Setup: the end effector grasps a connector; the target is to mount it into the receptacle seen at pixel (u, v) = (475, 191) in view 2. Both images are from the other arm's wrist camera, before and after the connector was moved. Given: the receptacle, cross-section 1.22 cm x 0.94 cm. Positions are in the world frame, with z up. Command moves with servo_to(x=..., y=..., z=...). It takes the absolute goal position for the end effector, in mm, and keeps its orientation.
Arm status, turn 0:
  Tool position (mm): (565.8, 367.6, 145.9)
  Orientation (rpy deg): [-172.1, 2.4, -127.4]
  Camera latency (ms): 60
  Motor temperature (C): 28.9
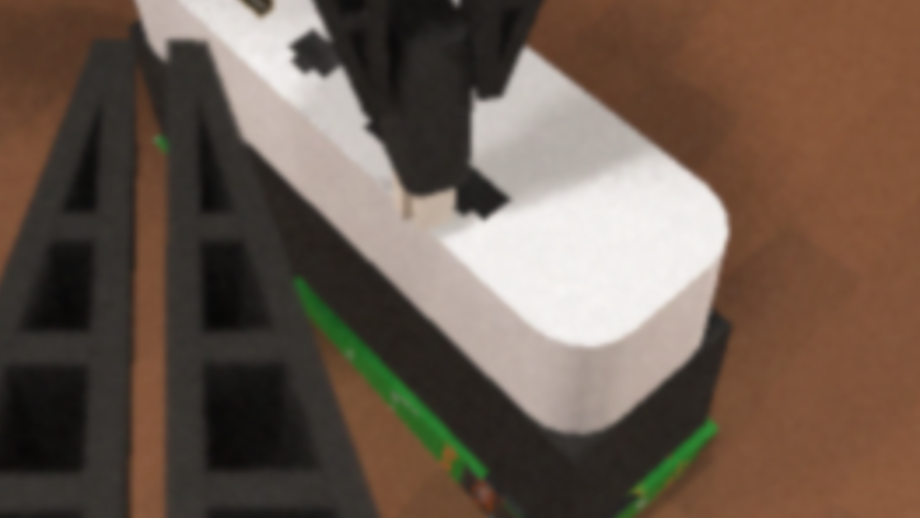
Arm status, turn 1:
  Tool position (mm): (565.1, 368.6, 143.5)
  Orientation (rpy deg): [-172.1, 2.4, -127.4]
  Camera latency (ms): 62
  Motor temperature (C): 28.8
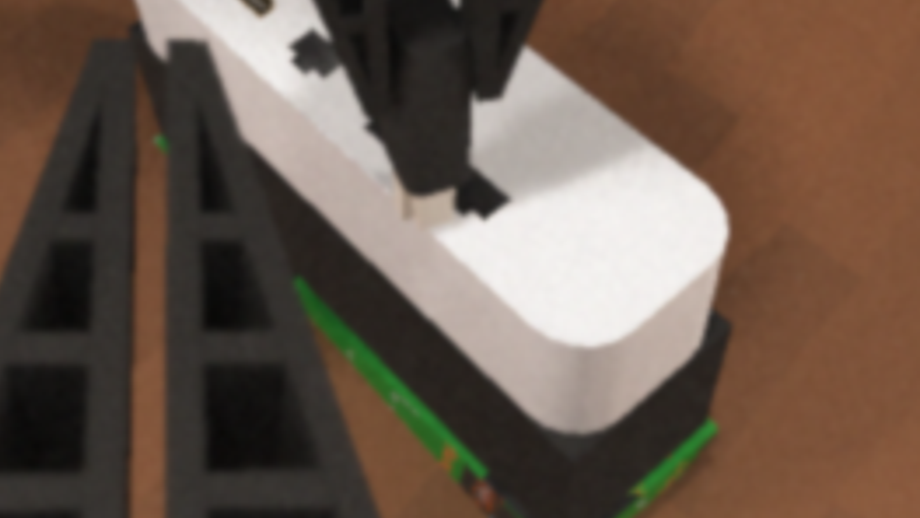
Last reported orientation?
[-172.1, 2.4, -127.4]
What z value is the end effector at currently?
143.5 mm
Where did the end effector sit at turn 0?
(565.8, 367.6, 145.9)
